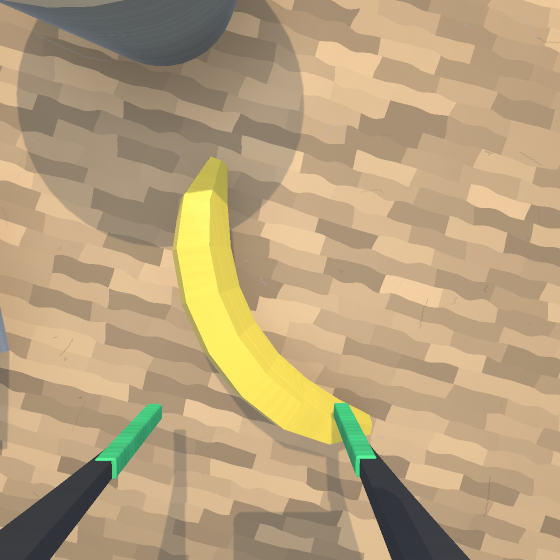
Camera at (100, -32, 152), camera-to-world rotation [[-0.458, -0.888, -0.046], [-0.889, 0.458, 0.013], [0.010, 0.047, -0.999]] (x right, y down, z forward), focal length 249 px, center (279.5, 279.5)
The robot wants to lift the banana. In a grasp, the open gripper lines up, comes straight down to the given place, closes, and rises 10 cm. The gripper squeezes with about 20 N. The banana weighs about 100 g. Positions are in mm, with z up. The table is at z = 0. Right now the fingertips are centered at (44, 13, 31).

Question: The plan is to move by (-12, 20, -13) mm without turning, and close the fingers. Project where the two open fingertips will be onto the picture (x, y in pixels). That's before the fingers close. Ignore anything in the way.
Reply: (151, 432) and (305, 431)

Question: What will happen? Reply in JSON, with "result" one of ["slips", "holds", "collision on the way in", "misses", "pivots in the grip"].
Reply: {"result": "collision on the way in"}
